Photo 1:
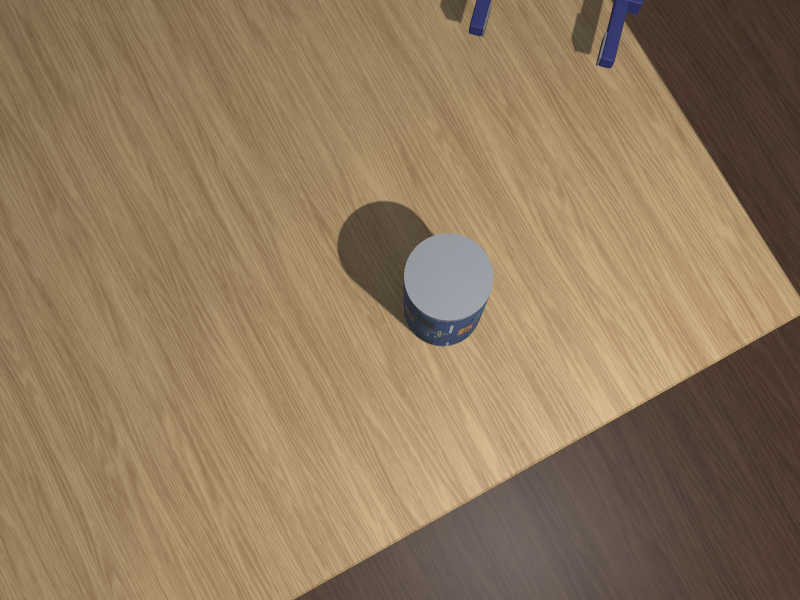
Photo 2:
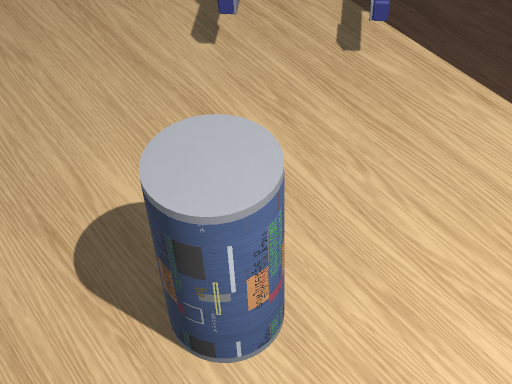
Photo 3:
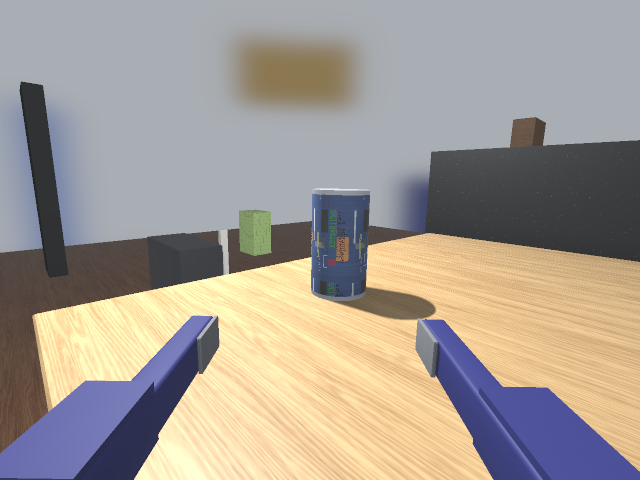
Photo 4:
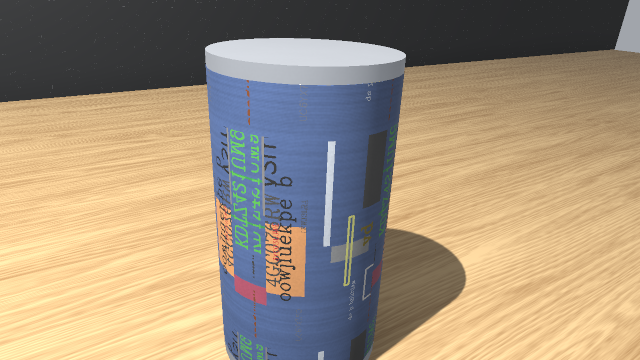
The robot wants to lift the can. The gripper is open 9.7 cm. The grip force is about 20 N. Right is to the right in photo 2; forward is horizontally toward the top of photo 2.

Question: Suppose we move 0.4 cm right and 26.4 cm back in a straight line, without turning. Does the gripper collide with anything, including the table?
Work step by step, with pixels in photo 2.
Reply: Path of the gripper's tip: (302, 8) to (334, 321)
Height above the table: 5.9 cm to 5.9 cm
After 19.3 cm, a finger hits the can at (226, 195).
Answer: Yes
